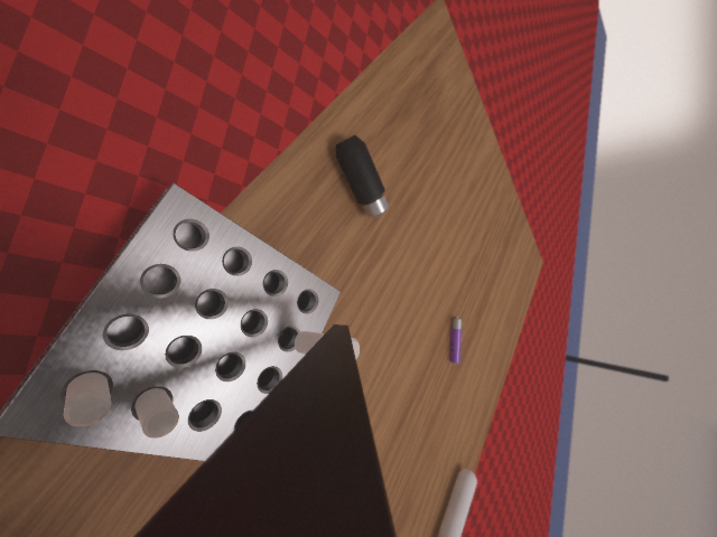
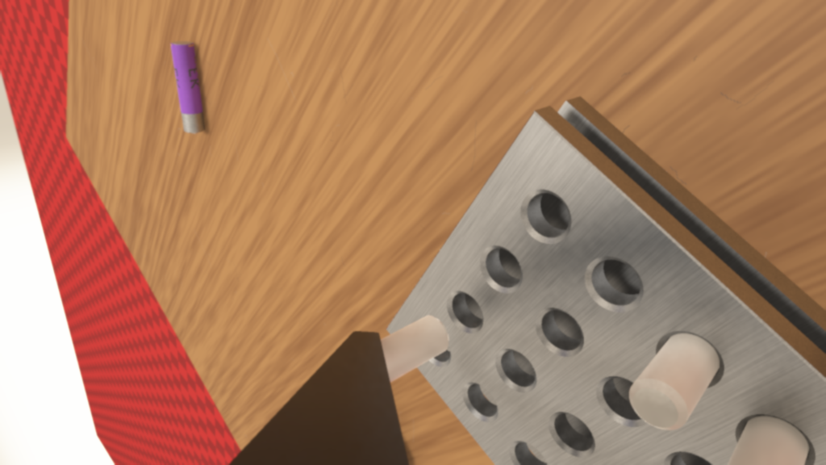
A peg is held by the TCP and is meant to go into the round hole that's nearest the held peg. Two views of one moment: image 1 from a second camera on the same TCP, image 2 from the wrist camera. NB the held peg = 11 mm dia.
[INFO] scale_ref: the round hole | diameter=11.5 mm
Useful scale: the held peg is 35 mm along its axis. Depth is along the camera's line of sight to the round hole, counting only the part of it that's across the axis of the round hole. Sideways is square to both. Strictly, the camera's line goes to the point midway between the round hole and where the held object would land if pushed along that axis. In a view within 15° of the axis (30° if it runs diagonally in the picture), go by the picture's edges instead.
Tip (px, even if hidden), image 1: (301, 341)
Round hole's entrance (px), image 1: (289, 338)
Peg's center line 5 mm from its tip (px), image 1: (308, 342)
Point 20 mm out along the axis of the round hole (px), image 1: (310, 347)
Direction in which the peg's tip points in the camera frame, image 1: [-0.78, 0.03, 0.62]
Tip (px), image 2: (438, 331)
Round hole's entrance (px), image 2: (464, 312)
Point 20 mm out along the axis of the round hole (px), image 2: (419, 342)
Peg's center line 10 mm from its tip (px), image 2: (411, 346)
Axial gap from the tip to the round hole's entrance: 11.6 mm
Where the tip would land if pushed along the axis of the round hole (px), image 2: (463, 314)
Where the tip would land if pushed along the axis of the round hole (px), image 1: (290, 337)

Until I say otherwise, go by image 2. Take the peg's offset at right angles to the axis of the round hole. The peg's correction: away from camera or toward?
Toward the camera.

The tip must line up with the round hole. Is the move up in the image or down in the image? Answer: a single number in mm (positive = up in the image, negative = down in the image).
0.4

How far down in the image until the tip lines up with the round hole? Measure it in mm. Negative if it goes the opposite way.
-0.4

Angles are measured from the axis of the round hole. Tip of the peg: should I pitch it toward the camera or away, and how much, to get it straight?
Away, 8°

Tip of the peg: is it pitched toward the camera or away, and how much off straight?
Toward, 8°

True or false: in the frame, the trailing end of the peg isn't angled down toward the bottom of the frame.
True

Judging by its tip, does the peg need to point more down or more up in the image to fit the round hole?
up
